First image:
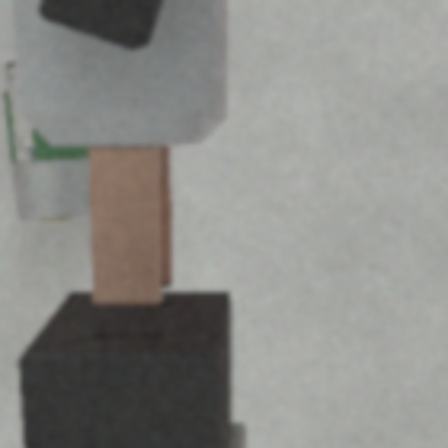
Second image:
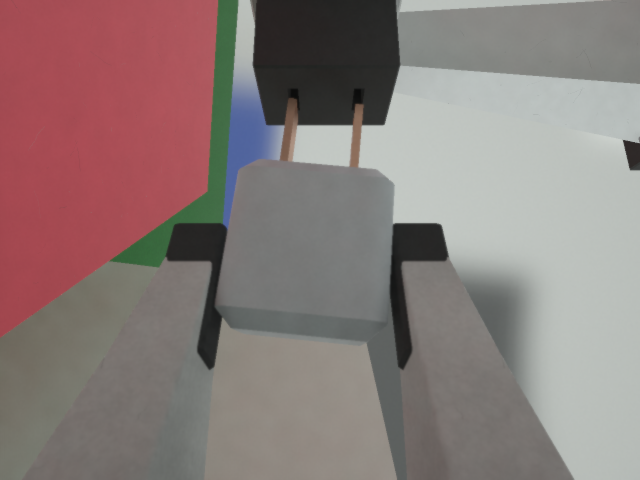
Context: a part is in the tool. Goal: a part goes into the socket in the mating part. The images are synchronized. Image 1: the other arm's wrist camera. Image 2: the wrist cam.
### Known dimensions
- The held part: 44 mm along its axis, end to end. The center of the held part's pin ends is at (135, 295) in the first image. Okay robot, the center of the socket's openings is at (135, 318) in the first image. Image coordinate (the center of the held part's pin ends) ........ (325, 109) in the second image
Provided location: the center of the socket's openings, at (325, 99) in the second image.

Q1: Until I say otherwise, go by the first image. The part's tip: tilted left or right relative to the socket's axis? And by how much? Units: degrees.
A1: Left, 1 degree
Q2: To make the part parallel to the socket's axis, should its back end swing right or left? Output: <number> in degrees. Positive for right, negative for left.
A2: -1
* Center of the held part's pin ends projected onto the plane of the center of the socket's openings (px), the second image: (325, 99)
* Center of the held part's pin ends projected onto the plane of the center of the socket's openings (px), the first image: (136, 318)
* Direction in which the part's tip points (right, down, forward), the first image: [0.00, 0.99, 0.17]
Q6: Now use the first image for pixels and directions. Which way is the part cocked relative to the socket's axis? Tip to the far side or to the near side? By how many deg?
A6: Near side, 6 degrees
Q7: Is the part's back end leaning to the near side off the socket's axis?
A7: No
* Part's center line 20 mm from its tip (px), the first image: (131, 94)
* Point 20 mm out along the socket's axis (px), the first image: (128, 119)
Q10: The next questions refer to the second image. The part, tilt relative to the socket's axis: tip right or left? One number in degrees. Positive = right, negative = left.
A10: +6
